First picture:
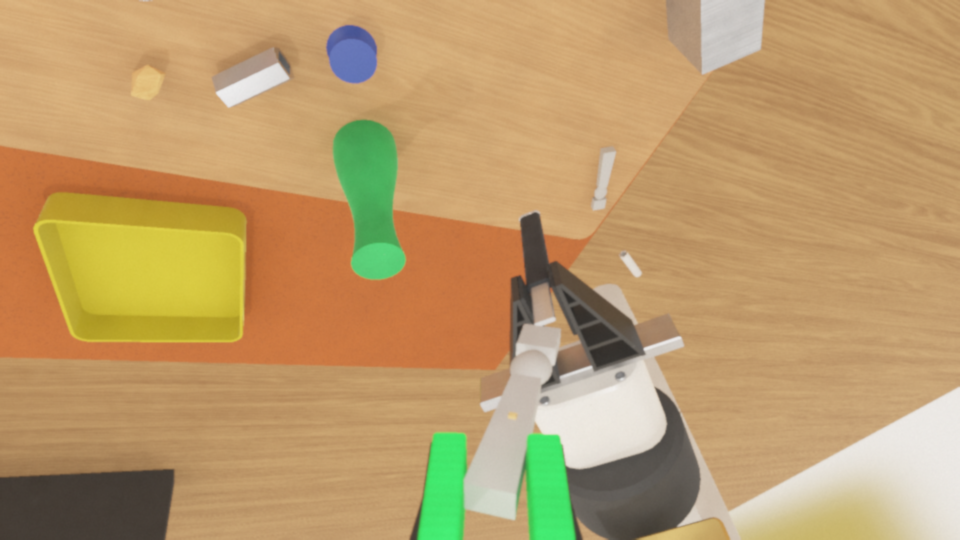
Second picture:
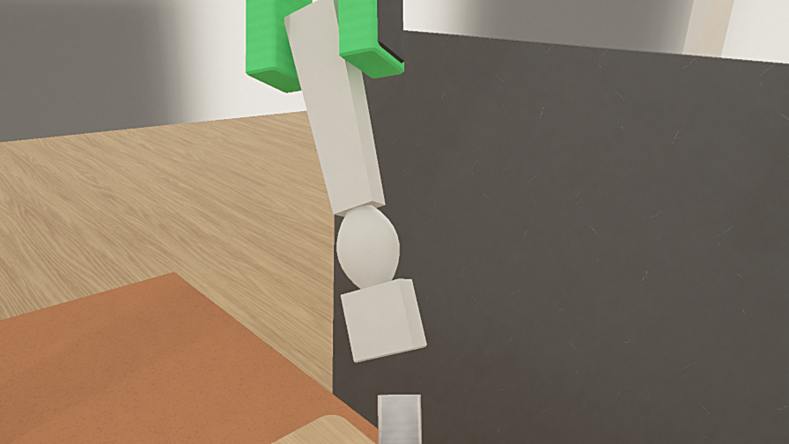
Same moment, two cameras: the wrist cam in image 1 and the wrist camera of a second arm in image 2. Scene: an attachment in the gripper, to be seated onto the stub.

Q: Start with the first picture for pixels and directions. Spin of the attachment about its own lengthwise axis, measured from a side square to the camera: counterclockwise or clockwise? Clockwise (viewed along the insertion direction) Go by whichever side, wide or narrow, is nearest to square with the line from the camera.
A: counterclockwise

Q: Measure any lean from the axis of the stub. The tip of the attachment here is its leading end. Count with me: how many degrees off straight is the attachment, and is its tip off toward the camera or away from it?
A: 5 degrees, away from the camera.

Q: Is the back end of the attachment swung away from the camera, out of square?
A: No

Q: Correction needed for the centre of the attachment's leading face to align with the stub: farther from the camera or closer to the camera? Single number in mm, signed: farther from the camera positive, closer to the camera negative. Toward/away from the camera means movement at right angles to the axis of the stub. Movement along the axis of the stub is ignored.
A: 0.4

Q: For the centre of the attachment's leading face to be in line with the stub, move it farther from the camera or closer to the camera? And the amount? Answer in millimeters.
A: 0.4 mm farther

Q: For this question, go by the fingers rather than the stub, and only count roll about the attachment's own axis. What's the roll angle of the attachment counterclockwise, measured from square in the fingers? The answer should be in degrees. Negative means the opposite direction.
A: 0

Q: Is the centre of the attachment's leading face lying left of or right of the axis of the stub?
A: left

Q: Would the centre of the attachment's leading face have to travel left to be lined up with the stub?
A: no

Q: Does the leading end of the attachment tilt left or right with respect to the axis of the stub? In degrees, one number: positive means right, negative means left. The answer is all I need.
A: 13

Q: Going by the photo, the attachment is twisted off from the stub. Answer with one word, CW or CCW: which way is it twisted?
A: CW

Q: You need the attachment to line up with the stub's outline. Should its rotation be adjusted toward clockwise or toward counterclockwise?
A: It should be adjusted toward counterclockwise.

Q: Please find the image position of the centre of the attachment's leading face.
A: (542, 333)

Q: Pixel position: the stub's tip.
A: (544, 322)

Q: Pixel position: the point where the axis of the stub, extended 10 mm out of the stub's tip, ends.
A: (547, 337)

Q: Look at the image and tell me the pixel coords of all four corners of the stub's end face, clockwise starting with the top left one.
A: (533, 324), (554, 316), (556, 320), (535, 327)

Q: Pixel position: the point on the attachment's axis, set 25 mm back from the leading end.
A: (528, 374)

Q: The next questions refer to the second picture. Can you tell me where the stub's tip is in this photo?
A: (399, 395)

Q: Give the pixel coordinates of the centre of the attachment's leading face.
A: (390, 354)

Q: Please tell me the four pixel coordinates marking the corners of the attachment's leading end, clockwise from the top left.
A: (353, 363), (369, 359), (427, 346), (414, 349)

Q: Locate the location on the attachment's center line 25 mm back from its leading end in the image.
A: (364, 230)

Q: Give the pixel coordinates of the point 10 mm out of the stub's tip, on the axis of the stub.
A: (398, 342)

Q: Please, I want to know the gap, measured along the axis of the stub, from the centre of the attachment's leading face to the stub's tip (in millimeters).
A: 7.6

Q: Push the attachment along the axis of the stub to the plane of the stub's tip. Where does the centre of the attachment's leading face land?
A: (391, 395)

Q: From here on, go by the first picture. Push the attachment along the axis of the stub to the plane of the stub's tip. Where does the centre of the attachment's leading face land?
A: (540, 322)
